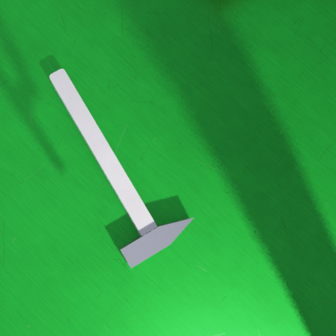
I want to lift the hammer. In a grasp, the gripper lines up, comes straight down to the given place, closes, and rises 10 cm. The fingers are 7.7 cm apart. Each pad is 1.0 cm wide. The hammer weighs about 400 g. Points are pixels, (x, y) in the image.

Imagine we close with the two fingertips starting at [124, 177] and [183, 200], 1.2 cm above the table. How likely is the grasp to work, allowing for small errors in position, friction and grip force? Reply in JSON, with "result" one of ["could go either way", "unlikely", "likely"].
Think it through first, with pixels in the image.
Way in: a finger hits the hammer at [120, 171].
Answer: {"result": "unlikely"}
